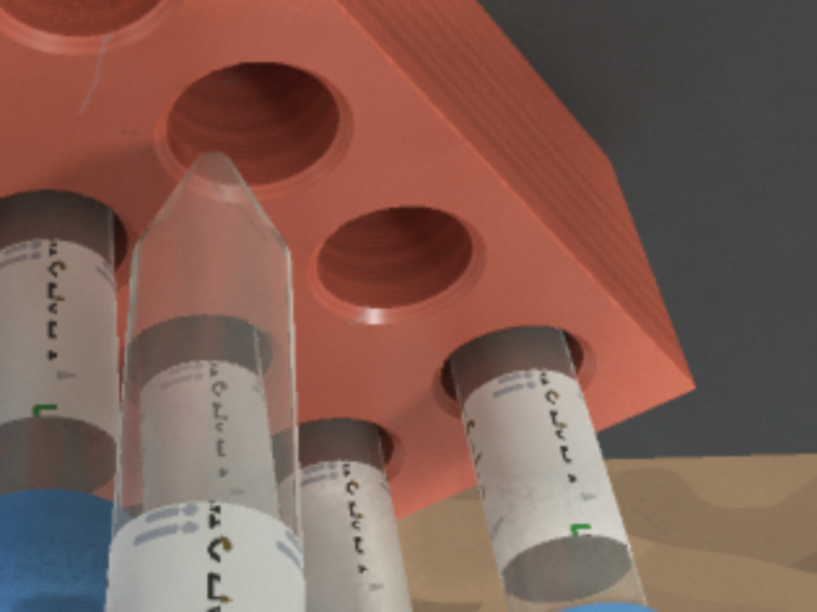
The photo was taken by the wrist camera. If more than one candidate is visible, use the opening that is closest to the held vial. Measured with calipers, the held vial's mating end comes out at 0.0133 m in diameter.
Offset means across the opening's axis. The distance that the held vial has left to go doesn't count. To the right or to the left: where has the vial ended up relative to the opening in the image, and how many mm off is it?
To the left, 4.0 mm
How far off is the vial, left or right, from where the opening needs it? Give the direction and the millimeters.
4.0 mm left
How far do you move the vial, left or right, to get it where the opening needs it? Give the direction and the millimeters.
4.0 mm right
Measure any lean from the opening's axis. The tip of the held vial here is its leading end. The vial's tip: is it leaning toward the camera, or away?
away
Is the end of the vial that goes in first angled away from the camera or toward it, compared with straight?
away
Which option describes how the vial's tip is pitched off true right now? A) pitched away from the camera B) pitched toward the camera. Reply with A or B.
A
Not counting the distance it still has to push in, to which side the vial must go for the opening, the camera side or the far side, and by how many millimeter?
To the far side, 2.0 mm.
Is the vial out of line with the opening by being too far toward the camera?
Yes
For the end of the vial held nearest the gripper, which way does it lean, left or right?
left
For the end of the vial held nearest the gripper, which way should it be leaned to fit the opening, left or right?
right
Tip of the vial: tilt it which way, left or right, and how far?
5° to the left
